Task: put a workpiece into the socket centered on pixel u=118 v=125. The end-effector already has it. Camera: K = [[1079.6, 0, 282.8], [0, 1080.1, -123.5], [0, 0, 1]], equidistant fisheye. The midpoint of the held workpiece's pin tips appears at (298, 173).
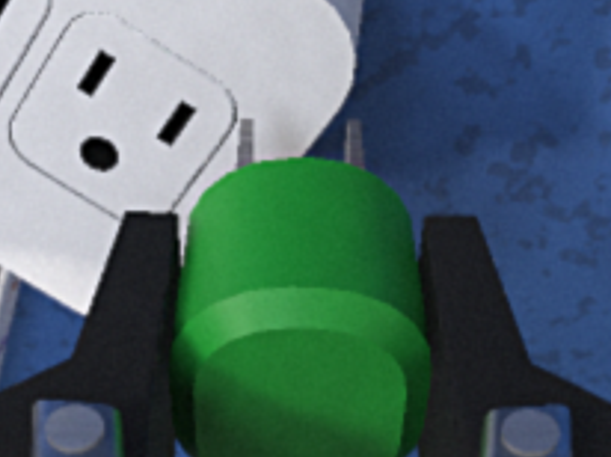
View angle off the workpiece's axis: 36°
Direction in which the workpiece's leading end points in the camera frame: [0.01, -0.35, 0.94]
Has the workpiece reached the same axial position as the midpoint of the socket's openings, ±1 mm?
No
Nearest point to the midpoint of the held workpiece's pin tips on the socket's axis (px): (95, 168)
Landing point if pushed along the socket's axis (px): (308, 127)
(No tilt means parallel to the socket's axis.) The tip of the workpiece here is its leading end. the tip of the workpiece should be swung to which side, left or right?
right
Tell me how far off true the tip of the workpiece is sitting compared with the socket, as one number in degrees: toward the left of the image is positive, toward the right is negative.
7°
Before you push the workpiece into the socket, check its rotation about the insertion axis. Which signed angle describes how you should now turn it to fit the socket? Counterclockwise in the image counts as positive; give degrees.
-31°
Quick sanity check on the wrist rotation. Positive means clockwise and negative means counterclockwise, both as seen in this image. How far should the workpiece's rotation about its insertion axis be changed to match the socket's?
31°
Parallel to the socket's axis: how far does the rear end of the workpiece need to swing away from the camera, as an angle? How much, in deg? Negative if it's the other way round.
-2
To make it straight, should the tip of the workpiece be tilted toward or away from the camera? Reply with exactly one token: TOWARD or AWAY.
AWAY
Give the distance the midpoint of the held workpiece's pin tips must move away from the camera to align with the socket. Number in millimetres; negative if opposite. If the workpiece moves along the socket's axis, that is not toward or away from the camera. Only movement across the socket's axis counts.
9.9
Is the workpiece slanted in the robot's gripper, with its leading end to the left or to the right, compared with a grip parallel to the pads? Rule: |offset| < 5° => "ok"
ok
